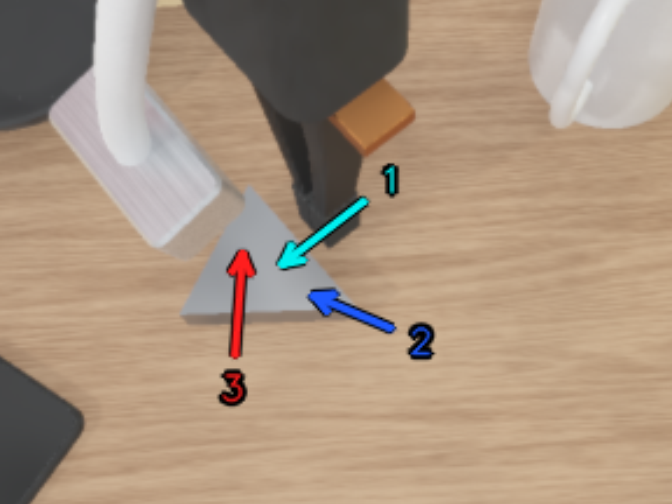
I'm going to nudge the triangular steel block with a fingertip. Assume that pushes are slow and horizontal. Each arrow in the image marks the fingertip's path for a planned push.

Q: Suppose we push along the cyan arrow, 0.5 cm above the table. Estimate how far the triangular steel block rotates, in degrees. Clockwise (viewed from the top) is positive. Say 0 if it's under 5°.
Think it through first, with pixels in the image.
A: The push goes from [363, 201] to [282, 264].
In the image, it goes mostly left.
The center of mass is at [264, 274].
The push's line passes through the center of mass.
Pushing left, through the center of mass, slides it with almost no turn.
Answer: 0
